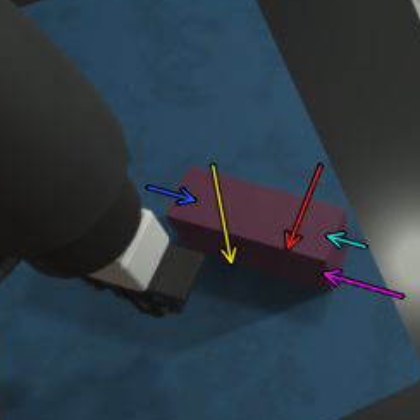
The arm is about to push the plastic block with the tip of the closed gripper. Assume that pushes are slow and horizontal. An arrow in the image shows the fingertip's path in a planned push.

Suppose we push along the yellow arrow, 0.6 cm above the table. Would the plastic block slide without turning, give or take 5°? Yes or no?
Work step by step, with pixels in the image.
The push goes from [212, 165] to [231, 262].
In the image, it goes mostly down.
The center of mass is at [261, 229]. Projected to the push's height, it's at [266, 241].
The push's line passes left of the center of mass.
Pushing down, left of the center of mass, turns it counterclockwise.
Answer: No
